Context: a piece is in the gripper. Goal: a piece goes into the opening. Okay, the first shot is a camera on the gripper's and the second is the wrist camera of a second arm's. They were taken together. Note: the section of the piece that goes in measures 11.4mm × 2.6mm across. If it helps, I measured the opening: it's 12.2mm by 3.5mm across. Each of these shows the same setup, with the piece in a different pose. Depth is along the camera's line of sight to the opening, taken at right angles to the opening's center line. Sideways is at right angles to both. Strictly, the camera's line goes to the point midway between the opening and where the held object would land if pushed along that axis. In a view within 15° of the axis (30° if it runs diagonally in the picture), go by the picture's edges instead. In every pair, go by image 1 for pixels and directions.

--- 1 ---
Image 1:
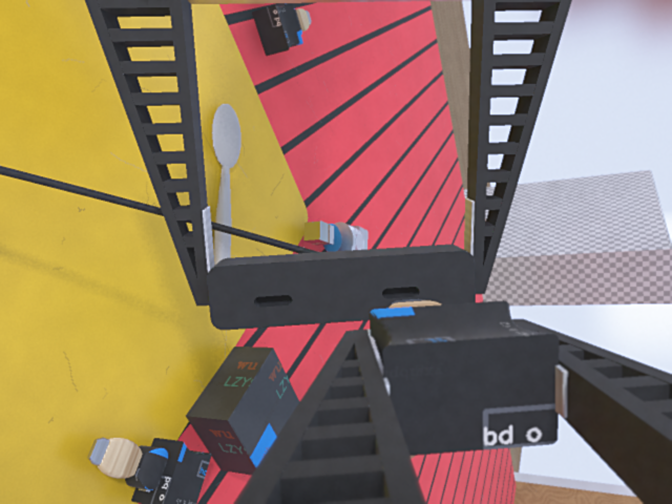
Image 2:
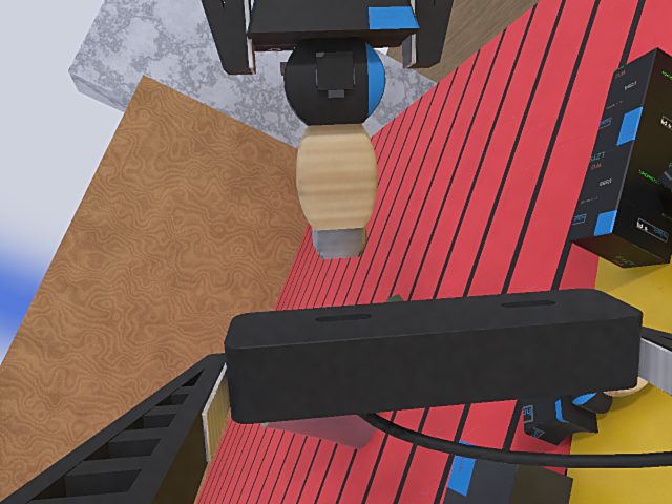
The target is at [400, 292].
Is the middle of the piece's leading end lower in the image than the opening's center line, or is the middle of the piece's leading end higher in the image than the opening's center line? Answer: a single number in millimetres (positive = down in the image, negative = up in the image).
0.0
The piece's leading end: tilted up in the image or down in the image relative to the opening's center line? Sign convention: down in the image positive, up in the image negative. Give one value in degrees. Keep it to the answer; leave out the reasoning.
0
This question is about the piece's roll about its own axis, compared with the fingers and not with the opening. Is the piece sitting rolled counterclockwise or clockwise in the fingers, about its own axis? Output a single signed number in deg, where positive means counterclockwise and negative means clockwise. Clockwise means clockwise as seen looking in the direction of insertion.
0
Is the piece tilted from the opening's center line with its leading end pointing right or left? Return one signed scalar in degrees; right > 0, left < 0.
0
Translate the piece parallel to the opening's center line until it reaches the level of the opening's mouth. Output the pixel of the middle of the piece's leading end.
[400, 292]

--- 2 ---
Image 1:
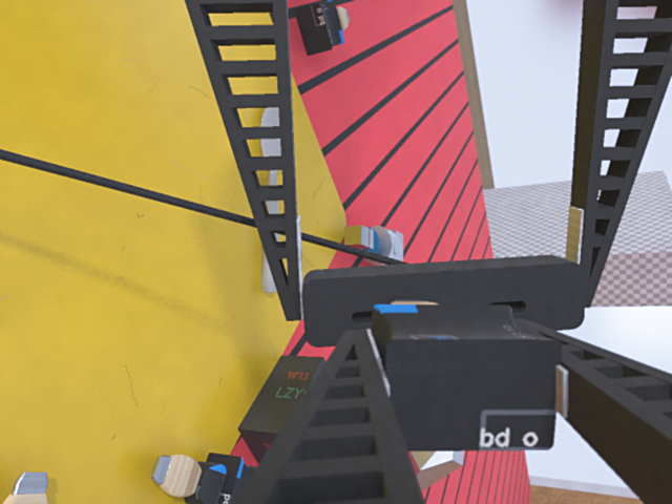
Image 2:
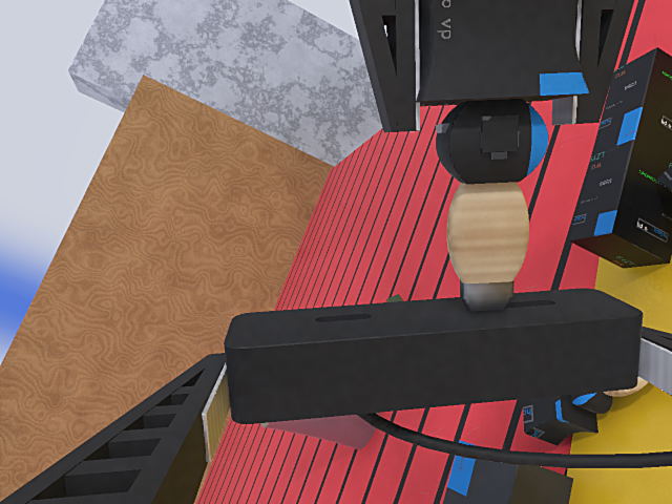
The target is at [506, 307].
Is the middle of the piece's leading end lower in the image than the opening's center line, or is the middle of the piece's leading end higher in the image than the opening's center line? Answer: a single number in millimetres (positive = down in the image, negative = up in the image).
-2.0
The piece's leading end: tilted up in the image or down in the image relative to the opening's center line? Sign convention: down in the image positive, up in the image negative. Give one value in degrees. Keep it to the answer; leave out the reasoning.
0
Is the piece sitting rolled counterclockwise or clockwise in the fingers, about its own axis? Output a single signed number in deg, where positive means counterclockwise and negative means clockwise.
-4
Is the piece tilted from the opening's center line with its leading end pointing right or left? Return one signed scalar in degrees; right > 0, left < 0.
0
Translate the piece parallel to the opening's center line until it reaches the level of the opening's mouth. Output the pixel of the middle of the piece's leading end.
[407, 302]

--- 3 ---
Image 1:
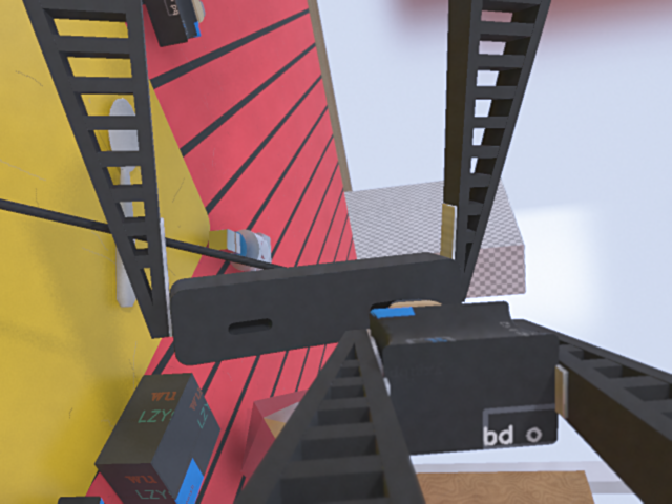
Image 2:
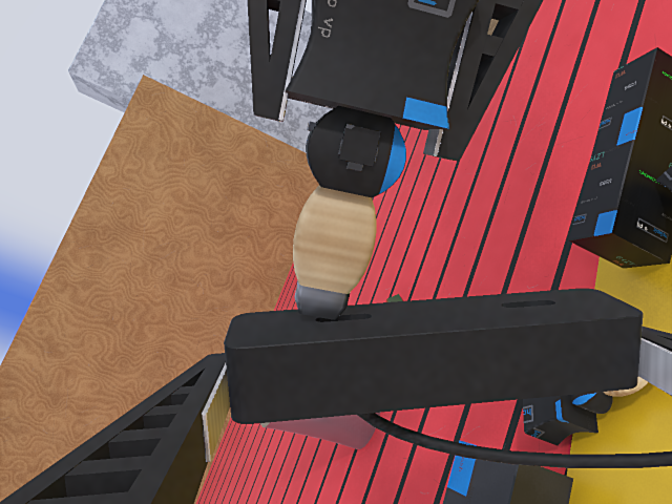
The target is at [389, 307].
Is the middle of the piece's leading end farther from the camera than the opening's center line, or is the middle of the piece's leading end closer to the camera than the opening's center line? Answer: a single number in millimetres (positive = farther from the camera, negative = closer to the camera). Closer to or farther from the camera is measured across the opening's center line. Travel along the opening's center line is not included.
4.1
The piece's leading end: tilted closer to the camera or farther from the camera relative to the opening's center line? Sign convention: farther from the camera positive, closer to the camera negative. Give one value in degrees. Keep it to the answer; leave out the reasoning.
13
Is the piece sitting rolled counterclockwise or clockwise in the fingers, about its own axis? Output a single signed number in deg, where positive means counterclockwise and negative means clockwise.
0
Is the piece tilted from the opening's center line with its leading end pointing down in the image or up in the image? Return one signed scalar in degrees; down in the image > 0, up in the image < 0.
-8
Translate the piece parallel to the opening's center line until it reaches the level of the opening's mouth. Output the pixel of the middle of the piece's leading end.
[406, 301]
